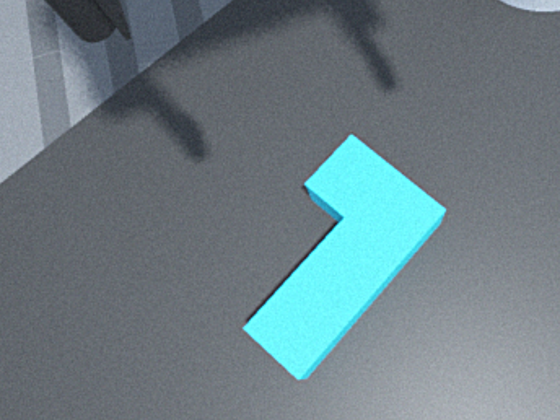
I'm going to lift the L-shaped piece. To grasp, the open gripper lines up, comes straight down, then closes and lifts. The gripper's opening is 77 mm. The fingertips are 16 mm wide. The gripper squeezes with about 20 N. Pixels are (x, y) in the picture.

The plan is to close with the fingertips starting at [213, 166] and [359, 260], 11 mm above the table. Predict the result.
A finger hits the L-shaped piece on the way in.
